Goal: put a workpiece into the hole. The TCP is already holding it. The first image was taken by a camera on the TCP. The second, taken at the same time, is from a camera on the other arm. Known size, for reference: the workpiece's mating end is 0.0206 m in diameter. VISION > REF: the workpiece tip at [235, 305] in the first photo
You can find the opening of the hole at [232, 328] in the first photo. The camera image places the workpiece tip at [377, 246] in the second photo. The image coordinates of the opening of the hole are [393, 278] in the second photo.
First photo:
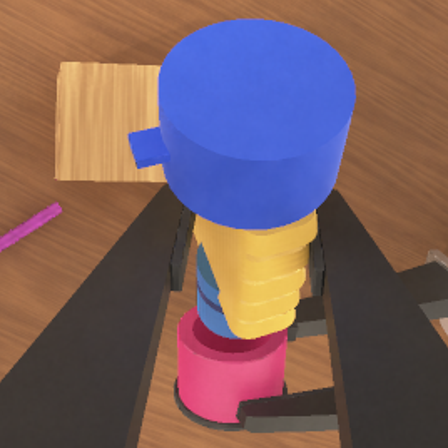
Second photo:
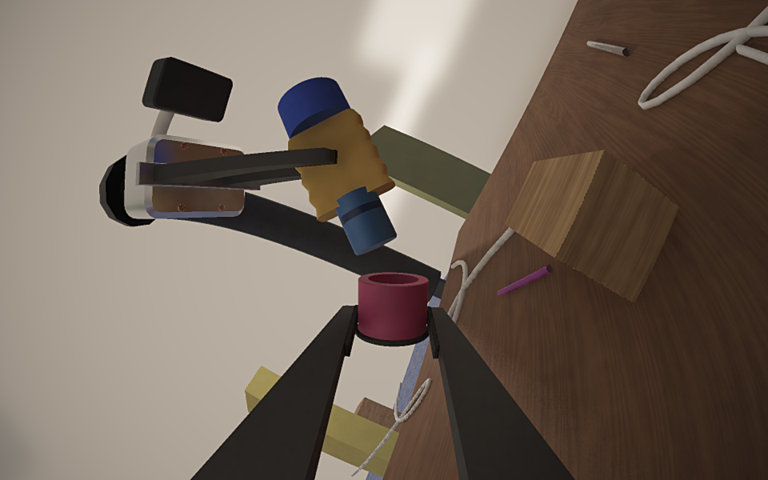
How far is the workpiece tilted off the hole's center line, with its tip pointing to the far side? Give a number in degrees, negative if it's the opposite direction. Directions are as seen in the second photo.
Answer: -11
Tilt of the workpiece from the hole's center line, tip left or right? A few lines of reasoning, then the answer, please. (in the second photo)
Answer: Tip at [377, 246]
50 mm back along its center line: [332, 150]
If it were straight, that would be at [379, 134]
The difference has a component of 47.9 px left
At about 2.17 px/mm, that's 47.9 / 2.17 = 22.1 mm
Its back end leans asin(22.1 / 50) = 26° that way, so its tip points right
Answer: right
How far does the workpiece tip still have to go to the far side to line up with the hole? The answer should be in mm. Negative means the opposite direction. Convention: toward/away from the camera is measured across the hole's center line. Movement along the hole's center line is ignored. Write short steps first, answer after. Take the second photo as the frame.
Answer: The second photo: tip at [377, 246], hole at [393, 278]
The first photo: tip at [235, 305], hole at [232, 328]
Let g be the gap along the axis, d the offset away from the second photo's camera, and s the offset to the right in the second photo
s ≈ -7.6 mm
In the second photo it looks 14.2 mm out along the axis: 0.98 g + 0.2 d + 0.01 s = 14.2
In the first photo it looks 0.7 mm across the axis (right is positive): -0.91 d - 0.41 s = 0.7
Solving: g = 14.0 mm, d = 2.7 mm
Answer: -2.7
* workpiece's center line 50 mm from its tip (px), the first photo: [246, 195]
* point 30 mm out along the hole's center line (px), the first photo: [235, 237]
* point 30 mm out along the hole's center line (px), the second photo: [395, 210]
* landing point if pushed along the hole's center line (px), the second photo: [376, 277]
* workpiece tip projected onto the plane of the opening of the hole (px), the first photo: [234, 345]
